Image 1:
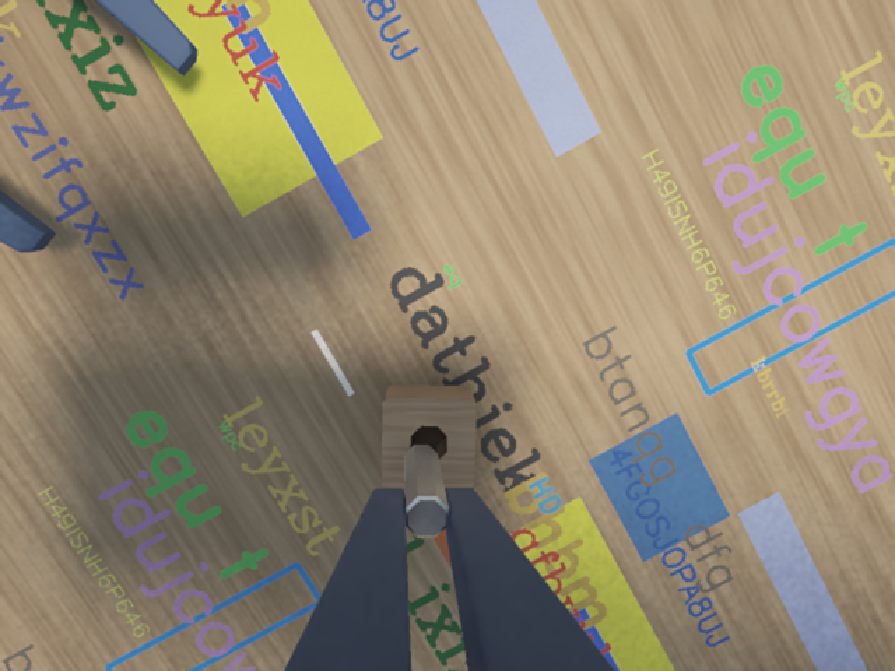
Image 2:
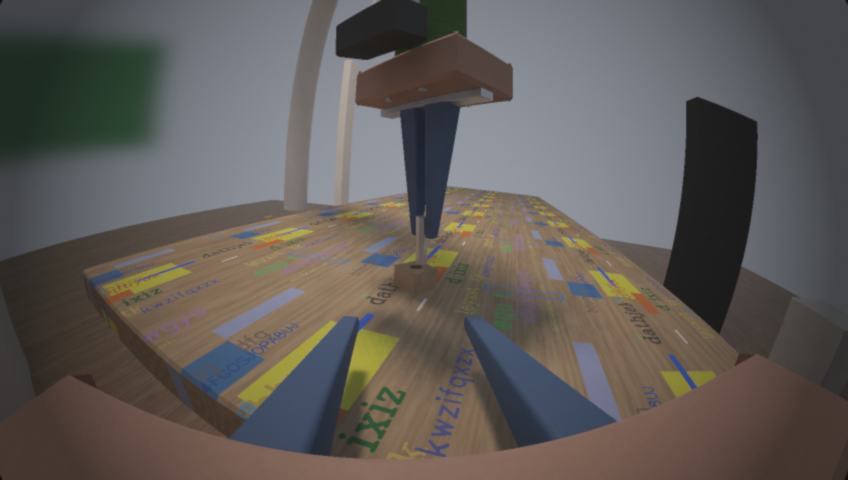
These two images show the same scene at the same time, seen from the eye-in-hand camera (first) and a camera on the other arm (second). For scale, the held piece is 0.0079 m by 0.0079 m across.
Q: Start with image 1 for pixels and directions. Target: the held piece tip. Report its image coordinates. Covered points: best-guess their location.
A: (420, 459)
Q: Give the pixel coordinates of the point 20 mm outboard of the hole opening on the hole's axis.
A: (428, 474)
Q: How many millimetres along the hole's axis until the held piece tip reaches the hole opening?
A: 2.0 mm
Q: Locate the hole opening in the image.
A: (428, 444)
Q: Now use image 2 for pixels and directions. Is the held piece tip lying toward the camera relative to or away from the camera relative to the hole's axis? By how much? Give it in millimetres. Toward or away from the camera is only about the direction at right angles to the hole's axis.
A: away, 1.0 mm
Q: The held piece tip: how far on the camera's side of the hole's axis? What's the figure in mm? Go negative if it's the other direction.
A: -1.0
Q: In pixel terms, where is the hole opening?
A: (415, 267)
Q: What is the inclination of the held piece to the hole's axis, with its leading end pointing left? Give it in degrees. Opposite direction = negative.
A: -3
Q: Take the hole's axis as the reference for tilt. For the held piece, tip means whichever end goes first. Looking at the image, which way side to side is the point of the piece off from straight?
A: Right
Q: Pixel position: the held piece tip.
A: (421, 264)
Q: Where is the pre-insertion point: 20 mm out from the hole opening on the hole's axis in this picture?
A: (417, 239)
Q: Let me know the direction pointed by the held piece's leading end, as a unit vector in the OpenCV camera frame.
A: [-0.02, 0.97, 0.22]
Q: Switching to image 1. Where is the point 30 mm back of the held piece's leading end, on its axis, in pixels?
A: (425, 508)
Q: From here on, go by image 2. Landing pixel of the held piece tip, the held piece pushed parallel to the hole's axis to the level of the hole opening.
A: (421, 266)
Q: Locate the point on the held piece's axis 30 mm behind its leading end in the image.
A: (421, 223)
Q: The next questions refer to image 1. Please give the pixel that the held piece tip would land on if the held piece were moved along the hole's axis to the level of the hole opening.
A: (421, 457)
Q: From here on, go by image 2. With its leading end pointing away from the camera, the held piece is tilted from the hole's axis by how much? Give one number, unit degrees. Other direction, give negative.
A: 0
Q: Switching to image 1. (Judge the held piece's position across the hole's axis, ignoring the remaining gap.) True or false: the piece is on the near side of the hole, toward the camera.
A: False
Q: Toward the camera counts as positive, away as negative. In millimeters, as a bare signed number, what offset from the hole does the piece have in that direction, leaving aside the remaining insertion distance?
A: -3.3
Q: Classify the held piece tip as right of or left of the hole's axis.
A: left
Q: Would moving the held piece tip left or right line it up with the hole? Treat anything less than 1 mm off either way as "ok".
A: right
